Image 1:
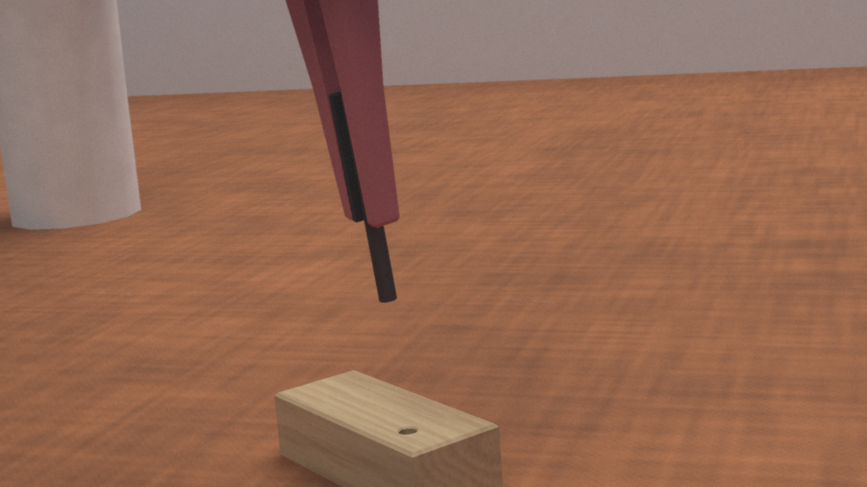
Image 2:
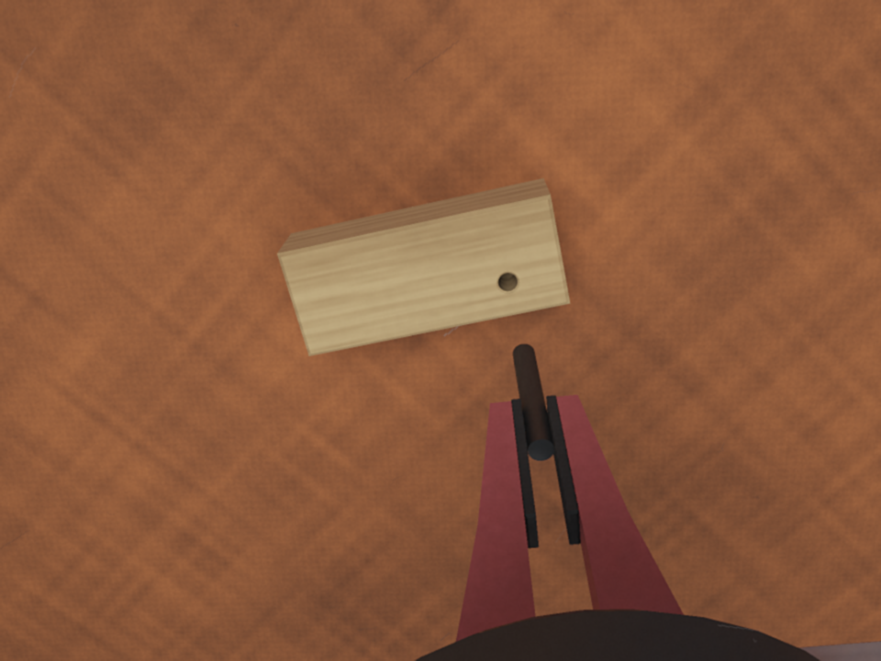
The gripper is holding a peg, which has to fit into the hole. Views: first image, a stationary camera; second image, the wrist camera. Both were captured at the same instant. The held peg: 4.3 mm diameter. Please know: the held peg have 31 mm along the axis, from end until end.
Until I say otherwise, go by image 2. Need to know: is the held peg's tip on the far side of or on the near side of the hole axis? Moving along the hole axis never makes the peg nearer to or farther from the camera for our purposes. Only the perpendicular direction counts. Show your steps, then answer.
Image 2: tip at [523, 353], hole at [507, 282]
Image 1: tip at [388, 299], hole at [407, 430]
Let g be the gap along the axis, d the offset away from image 2's camera, and s the offset to the right in image 2
s ≈ 0.9 mm
In image 2 it looks 13.7 mm out along the axis: 0.33 g + 0.95 d - 0.01 s = 13.7
In image 1 it looks 30.4 mm out along the axis: 0.93 g - 0.19 d - 0.3 s = 30.4
Solving: g = 33.5 mm, d = 2.8 mm
Answer: Far side
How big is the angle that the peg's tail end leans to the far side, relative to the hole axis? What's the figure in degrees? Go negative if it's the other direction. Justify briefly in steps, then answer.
Tip at [523, 353]
30 mm back along its center line: [540, 447]
If it were straight, that would be at [536, 429]
The difference has a component of 19.3 px to the far side
At about 5.53 px/mm, that's 19.3 / 5.53 = 3.5 mm
Its tail end leans asin(3.5 / 30) = 7° that way, so its tip points to the near side
Answer: 7
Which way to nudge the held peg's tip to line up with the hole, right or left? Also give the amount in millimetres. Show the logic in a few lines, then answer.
Tip at [523, 353], hole at [507, 282]
Gap along the axis ≈ 33.5 mm
Pushed straight in, it lands at [513, 294]
Its miss has a component of 4.1 px right
Scale that way ≈ 4.43 px/mm
Offset = 4.1 / 4.43 = 0.9 mm
Answer: Left, 0.9 mm
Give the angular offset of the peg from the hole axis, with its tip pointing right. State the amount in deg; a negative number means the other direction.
0
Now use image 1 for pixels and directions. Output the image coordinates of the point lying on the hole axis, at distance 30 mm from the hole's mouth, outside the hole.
[397, 310]
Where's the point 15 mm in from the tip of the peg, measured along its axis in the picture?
[376, 238]
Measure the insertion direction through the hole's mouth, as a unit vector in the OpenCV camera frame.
[0.07, 0.97, 0.22]
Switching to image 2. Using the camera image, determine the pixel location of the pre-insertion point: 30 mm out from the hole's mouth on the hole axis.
[515, 332]
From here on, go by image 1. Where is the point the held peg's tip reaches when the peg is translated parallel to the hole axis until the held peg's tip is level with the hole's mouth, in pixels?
[399, 434]
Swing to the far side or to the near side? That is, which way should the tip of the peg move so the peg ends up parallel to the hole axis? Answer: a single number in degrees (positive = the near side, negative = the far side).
4
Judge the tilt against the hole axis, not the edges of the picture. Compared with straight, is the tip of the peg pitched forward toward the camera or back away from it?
The tip is pitched back away from the camera.
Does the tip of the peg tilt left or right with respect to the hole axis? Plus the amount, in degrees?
Right, 5 degrees
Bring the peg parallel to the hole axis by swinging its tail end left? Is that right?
No
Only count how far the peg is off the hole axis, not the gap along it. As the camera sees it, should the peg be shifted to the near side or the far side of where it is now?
the far side
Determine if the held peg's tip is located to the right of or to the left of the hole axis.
Left
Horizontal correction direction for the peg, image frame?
right
